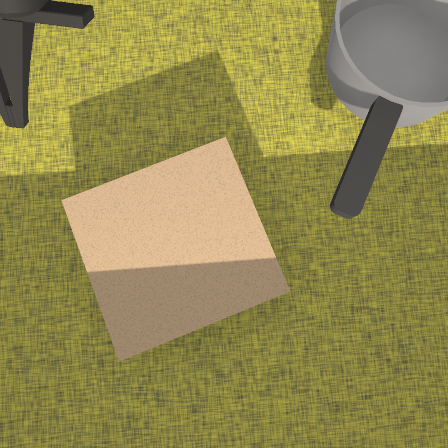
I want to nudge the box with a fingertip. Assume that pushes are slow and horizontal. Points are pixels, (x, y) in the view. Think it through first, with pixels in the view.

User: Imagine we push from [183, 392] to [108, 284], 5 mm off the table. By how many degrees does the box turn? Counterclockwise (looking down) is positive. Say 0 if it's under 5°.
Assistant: Center of mass: [177, 247]
Looking along the push, its line passes 69 mm left of the center of mass.
Pushing on the left turns it clockwise.
Answer: -50
